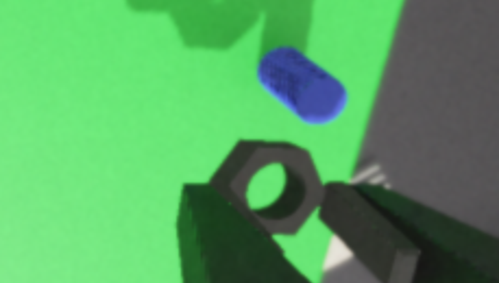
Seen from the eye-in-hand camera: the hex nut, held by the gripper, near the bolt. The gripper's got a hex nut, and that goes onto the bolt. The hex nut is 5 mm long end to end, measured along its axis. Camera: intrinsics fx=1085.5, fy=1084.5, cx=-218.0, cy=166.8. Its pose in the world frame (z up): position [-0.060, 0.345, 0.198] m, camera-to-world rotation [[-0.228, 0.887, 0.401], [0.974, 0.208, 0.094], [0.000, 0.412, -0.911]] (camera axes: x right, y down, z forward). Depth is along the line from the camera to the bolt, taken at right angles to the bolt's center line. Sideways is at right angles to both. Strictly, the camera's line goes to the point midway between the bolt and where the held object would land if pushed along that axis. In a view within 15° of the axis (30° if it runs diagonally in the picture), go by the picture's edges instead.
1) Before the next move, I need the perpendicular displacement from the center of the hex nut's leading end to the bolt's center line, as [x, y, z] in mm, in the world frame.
[-9.1, 6.7, 0.0]
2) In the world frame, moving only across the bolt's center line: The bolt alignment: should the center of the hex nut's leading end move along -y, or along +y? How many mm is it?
+y, 6.7 mm
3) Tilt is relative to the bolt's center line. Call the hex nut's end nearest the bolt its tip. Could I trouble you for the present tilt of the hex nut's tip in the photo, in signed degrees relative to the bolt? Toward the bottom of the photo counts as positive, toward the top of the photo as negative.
+9°
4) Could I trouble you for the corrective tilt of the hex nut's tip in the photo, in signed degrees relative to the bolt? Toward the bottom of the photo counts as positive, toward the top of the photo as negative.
-9°
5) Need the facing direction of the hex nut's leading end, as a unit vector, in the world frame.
[0.20, 0.04, -0.98]
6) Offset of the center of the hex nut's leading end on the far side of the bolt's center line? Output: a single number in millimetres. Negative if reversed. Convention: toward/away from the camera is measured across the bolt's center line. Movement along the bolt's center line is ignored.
-1.9
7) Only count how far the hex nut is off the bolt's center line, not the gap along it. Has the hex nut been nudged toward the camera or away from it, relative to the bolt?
Toward it
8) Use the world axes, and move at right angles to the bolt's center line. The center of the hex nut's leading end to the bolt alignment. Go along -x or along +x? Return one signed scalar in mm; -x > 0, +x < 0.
9.1
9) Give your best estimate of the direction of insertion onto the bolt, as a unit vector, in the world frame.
[0.00, 0.00, -1.00]
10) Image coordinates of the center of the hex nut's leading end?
(256, 181)
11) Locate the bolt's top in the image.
(322, 101)
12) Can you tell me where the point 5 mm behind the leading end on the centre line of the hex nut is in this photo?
(276, 192)
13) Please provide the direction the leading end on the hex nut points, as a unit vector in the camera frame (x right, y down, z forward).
[-0.01, -0.22, 0.98]
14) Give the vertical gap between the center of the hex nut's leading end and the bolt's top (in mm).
5.8 mm
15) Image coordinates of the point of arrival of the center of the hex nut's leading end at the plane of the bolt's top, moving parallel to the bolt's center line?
(236, 160)
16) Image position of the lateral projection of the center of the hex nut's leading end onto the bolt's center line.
(346, 120)
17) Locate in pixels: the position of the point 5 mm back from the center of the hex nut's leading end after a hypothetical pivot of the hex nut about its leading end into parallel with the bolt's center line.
(274, 200)
